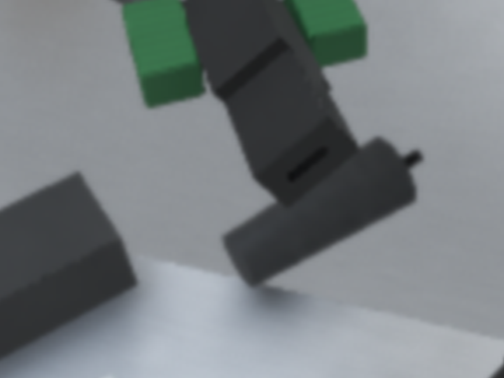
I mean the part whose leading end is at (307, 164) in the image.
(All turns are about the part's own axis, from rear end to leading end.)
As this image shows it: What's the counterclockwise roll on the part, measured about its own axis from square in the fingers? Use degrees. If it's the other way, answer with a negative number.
+31
